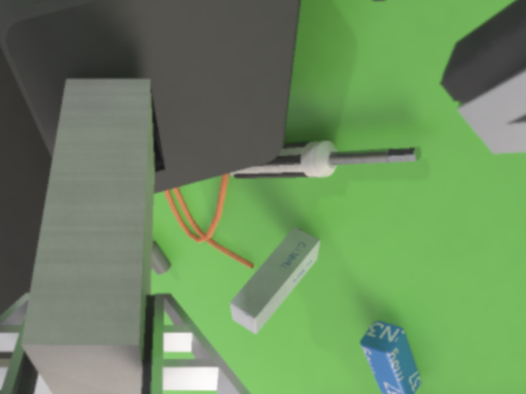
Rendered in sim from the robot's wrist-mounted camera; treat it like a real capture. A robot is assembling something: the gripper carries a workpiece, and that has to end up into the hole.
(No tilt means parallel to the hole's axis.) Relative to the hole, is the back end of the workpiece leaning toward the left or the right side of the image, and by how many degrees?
Toward the left side, 14 degrees
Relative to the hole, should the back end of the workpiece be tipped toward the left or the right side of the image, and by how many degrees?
Toward the right side, 14 degrees
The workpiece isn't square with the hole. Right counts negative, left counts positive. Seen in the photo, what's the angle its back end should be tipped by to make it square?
-14°
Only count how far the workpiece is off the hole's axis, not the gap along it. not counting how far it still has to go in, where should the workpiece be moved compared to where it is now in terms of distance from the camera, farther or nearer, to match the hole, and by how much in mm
farther, 8.3 mm
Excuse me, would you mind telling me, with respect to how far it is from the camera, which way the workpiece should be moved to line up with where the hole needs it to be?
Farther from the camera
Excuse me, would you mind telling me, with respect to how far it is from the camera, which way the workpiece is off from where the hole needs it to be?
Too near the camera
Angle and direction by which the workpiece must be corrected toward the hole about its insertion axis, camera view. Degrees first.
7° counterclockwise
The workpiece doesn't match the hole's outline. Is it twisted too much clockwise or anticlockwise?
clockwise
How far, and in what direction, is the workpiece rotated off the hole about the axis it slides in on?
7 degrees clockwise
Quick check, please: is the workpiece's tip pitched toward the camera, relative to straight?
No
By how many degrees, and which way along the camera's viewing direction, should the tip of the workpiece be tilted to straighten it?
3° toward the camera
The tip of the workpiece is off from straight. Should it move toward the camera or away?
toward
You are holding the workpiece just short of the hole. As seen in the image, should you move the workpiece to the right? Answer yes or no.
Yes
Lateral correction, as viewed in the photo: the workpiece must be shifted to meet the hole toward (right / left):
Right
